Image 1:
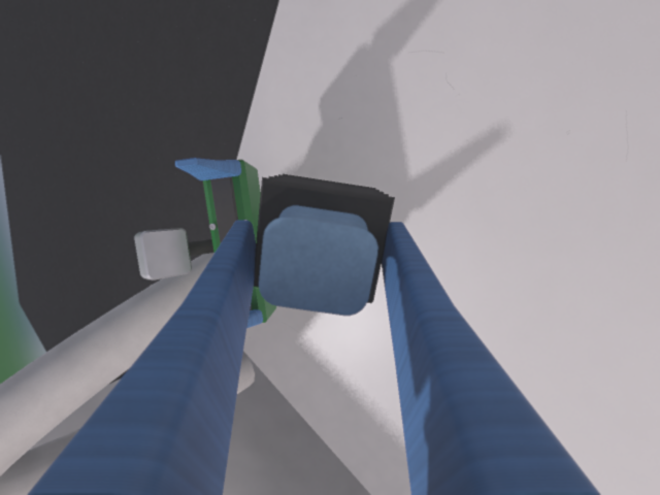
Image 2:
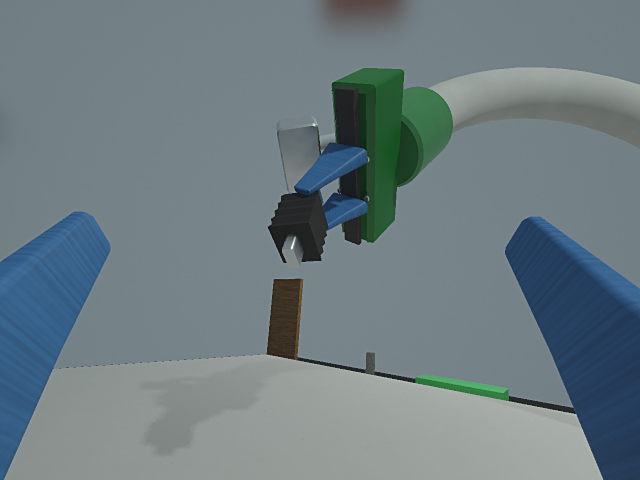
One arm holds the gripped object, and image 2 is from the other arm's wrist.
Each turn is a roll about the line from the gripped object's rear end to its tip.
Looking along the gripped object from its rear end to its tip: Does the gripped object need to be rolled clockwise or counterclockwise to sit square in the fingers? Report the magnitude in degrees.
counterclockwise, 8°

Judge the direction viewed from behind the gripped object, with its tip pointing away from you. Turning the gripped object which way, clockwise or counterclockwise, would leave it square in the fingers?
counterclockwise
